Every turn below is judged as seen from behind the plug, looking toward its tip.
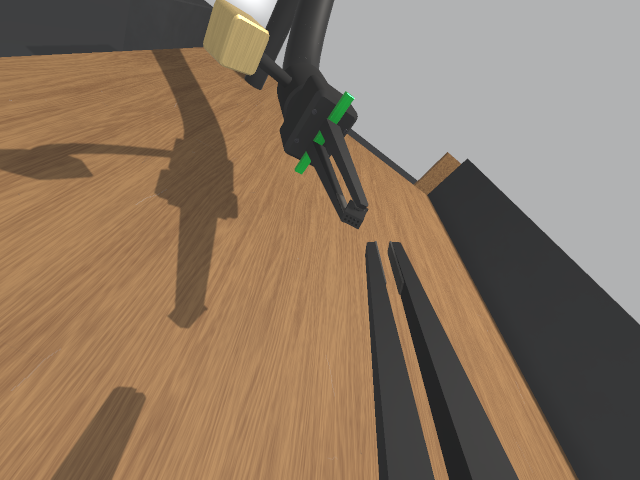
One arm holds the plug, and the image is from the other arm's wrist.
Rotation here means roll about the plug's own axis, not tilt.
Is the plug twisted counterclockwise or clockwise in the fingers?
clockwise
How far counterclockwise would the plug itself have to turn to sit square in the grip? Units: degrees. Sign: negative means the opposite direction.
13
